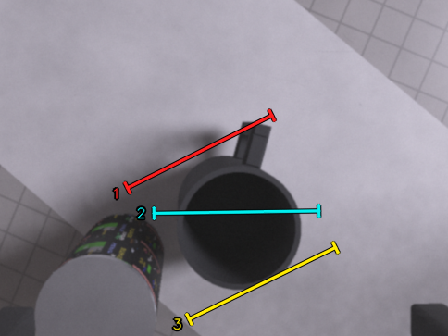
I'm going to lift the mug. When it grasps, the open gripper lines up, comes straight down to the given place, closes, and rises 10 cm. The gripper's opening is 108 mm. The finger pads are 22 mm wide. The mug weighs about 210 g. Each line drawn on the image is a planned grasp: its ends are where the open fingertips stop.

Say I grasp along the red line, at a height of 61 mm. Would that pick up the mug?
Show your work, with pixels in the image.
Open fingertips: (127, 187) and (271, 115)
Way in: clear.
The fingers overlap it by 17 mm from their tips.
Width at the pads: 17 mm
Once gripped, the pads press on it head-on.
Weight: about 210 g
Center of mass: (232, 203), 54 mm horizontally from the middle of where it's gripped
The pads can hold that.
Answer: Yes
